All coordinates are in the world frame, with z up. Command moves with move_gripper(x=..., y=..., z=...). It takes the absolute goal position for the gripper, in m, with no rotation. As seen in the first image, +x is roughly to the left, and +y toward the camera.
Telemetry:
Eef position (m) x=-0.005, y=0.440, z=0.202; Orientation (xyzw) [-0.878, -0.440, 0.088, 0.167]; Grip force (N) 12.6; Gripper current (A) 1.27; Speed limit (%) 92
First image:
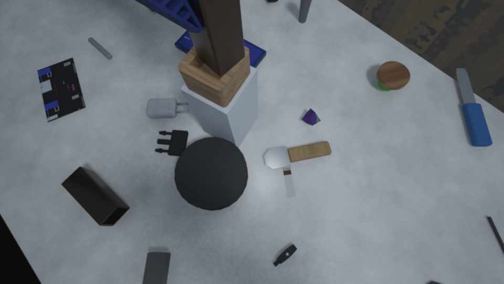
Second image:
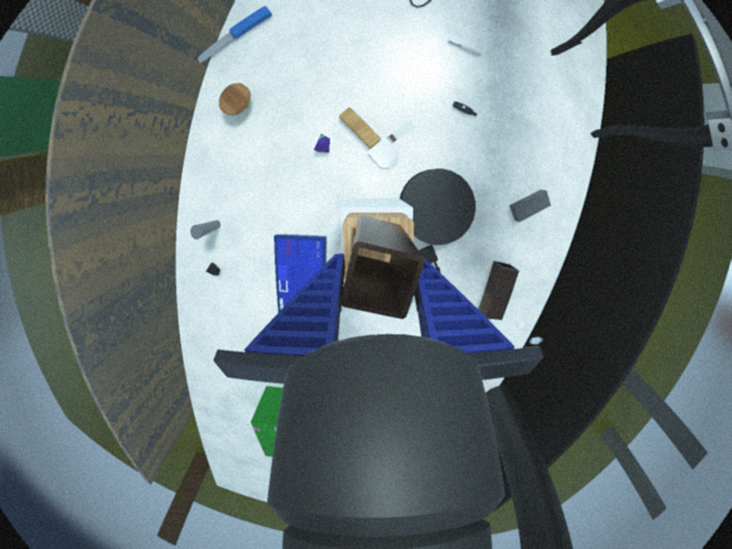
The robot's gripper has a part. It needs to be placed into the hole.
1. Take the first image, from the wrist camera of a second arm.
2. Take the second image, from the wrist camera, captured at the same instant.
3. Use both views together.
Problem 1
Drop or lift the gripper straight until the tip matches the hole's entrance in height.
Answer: move_gripper(x=-0.005, y=0.440, z=0.195)
